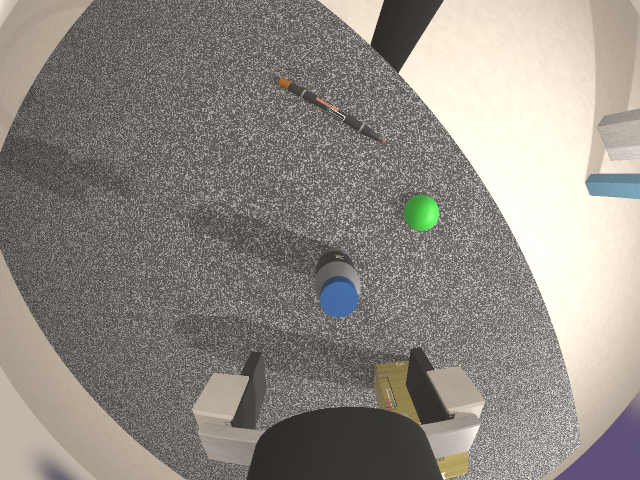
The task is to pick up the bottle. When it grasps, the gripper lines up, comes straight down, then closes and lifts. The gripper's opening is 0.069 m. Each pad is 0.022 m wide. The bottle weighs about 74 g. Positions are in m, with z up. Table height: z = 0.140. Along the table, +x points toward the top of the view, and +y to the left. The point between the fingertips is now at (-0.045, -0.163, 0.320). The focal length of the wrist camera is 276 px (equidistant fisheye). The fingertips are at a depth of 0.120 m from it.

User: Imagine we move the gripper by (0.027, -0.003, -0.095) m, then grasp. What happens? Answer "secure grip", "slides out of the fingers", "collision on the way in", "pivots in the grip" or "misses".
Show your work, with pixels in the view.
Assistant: Open fingertips: (291, 267) and (380, 265)
Their height above the table: 0.085 m
Way in: clear.
The fingers overlap it by 0.016 m from their tips.
They meet a corner or a slope.
That's too steep for friction to hold.
Answer: slides out of the fingers

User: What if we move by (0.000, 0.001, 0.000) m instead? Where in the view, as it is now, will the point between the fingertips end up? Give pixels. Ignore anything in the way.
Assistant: (335, 371)

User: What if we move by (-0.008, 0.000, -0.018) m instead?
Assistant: (335, 363)

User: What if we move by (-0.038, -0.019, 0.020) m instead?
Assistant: (375, 448)

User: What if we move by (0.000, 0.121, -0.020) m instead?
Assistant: (140, 332)
